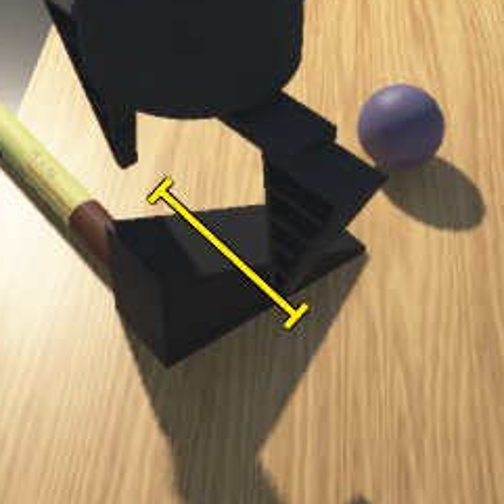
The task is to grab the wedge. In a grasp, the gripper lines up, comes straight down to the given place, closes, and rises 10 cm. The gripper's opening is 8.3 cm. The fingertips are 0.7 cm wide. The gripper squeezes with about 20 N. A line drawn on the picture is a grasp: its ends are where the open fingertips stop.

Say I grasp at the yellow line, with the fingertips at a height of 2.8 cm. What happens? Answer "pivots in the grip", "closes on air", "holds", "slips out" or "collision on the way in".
holds
